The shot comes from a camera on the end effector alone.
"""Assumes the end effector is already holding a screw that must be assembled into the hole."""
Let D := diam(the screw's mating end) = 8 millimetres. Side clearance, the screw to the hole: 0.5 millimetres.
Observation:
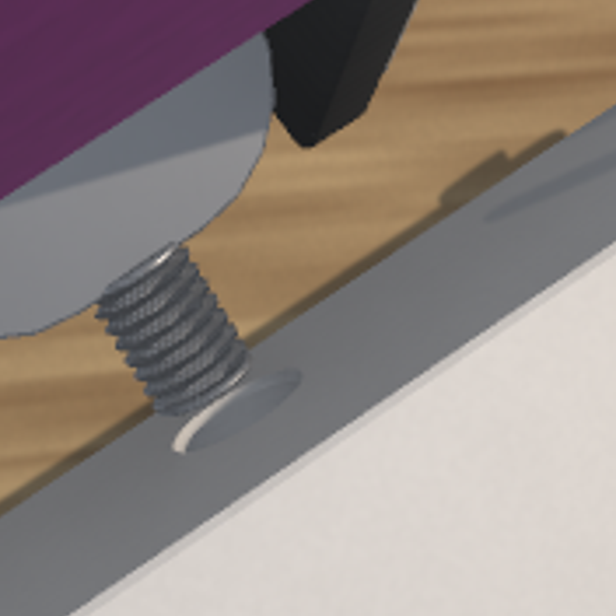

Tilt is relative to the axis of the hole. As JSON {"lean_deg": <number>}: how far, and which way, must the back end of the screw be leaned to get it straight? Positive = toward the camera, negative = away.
{"lean_deg": -3}

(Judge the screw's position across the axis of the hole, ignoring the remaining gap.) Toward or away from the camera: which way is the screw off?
Away from the camera

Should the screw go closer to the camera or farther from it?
Closer

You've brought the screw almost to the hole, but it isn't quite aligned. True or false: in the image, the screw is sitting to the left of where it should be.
True

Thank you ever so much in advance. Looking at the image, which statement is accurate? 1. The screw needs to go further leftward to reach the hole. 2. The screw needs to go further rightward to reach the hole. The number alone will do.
2

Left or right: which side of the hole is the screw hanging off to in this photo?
left
